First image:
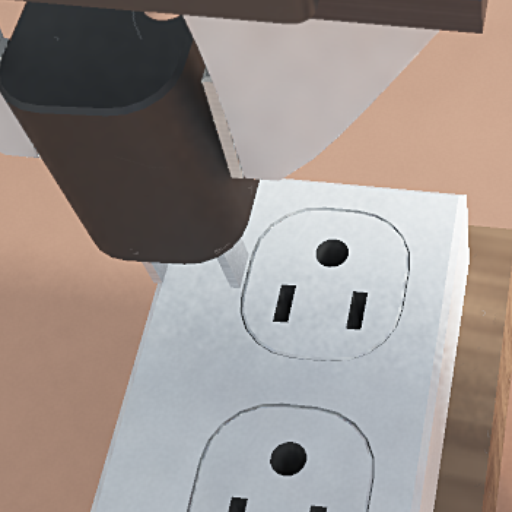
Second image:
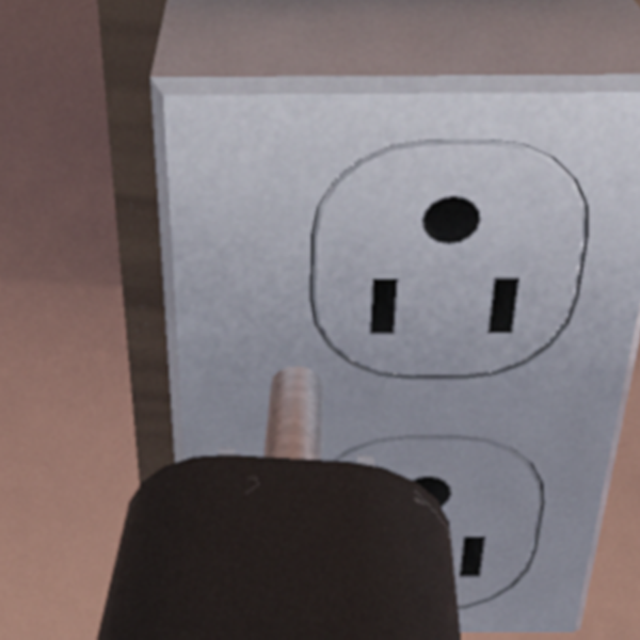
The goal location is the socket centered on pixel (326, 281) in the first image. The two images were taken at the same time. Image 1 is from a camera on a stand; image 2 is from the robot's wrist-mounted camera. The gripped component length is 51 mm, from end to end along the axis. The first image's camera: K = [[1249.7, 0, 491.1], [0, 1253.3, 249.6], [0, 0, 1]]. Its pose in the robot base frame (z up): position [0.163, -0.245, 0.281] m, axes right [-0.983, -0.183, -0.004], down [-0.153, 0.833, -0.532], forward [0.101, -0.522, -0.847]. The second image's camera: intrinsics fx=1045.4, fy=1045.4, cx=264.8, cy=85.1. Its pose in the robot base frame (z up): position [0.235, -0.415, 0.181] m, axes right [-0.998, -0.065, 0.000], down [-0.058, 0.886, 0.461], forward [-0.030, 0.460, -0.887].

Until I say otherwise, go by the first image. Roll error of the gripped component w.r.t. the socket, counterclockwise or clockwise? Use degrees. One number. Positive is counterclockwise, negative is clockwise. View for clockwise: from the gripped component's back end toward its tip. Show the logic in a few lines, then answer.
Across its tip, its midline runs from (167, 240) to (252, 245)
Matched to the socket, that would run from (167, 240) to (252, 245)
So it's rolled about 0°
Final answer: 0

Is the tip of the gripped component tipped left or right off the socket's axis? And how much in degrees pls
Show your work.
Tip at (209, 242)
50 mm back along its center line: (106, 28)
If it were straight, that would be at (133, 31)
The difference has a component of 25.8 px left
At about 8.03 px/mm, that's 25.8 / 8.03 = 3.2 mm
Its back end leans asin(3.2 / 50) = 4° that way, so its tip points right
Final answer: Right, 4°

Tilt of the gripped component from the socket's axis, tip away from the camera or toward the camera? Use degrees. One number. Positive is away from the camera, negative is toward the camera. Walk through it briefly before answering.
Tip at (209, 242)
50 mm back along its center line: (106, 28)
If it were straight, that would be at (133, 31)
The difference has a component of 11.0 px away from the camera
At about 5.75 px/mm, that's 11.0 / 5.75 = 1.9 mm
Its back end leans asin(1.9 / 50) = 2° that way, so its tip points toward the camera
Final answer: -2
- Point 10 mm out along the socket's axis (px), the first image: (319, 251)
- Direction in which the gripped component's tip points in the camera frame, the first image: [0.08, 0.54, 0.84]
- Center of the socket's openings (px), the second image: (447, 267)
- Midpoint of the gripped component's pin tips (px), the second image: (296, 432)
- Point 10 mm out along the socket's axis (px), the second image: (463, 331)
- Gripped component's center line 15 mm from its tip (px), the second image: (287, 575)
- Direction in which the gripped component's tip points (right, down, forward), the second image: [0.07, -0.45, 0.89]
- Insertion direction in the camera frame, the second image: [0.00, -0.46, 0.89]
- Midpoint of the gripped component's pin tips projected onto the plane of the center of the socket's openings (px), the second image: (292, 306)
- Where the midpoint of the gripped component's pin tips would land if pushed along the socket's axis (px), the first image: (229, 297)
